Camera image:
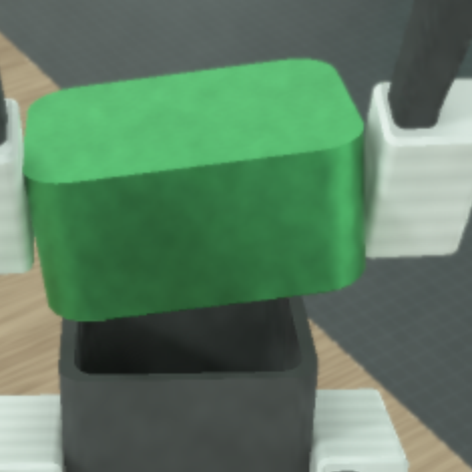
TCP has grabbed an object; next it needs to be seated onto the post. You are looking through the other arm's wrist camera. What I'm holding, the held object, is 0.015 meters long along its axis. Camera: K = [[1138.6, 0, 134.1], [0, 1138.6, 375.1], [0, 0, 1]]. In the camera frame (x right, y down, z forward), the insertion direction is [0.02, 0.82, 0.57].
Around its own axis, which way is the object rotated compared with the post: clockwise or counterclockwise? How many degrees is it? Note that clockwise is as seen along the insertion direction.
counterclockwise, 1°
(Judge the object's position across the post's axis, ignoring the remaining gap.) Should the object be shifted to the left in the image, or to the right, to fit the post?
It should be shifted to the left.
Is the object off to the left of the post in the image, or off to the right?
It's off to the right.
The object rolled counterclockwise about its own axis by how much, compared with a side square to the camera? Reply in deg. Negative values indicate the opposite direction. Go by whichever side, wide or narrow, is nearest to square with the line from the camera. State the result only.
2
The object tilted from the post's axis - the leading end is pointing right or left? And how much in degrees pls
right, 6°
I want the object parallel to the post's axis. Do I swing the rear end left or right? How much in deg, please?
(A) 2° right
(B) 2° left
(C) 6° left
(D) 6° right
D
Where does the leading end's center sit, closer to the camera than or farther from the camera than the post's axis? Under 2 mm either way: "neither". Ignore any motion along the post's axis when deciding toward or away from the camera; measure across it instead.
closer
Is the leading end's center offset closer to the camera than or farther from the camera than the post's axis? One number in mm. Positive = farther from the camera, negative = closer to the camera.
-2.5
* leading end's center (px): (199, 250)
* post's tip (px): (185, 329)
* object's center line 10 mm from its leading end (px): (190, 161)
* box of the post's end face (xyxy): [56, 282, 322, 382]
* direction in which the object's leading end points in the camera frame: [0.12, 0.81, 0.57]
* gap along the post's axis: 11.3 mm
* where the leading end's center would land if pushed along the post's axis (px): (197, 341)
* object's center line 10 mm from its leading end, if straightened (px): (201, 160)
